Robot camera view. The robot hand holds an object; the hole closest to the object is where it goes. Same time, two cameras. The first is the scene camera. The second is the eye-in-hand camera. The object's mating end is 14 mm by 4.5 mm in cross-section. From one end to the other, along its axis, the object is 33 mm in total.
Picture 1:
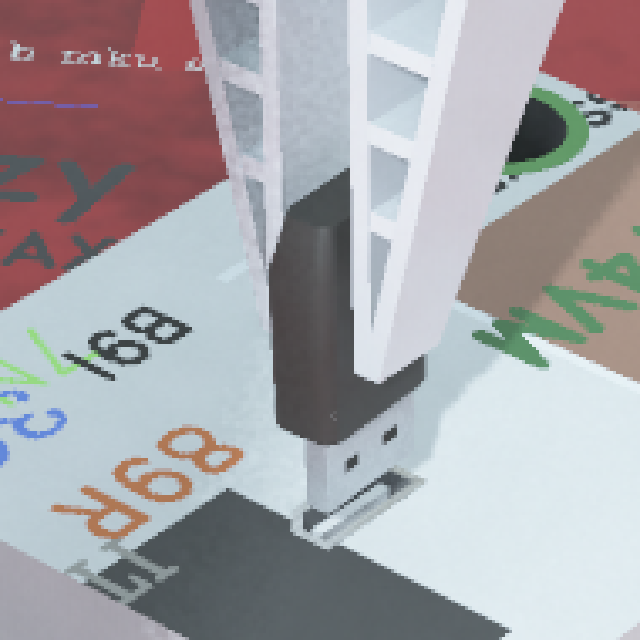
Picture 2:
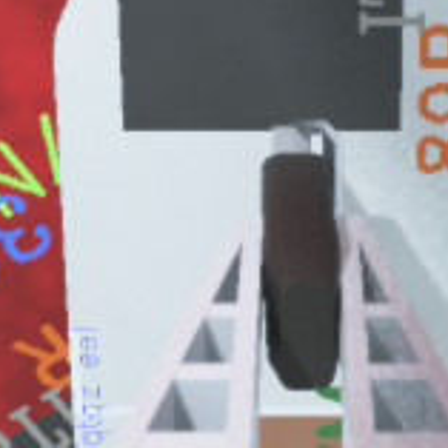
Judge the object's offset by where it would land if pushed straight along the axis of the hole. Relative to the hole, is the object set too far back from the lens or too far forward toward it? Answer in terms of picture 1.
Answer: Too far forward toward the lens, 6 mm.
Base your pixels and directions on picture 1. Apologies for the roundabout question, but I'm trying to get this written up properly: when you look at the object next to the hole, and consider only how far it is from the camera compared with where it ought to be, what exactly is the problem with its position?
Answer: It's too close to the camera
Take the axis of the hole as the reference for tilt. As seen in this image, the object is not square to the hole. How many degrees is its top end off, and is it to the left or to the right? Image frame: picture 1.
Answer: 5 degrees, to the left
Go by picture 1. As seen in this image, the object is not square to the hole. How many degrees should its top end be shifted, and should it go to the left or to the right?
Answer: 5 degrees, to the right
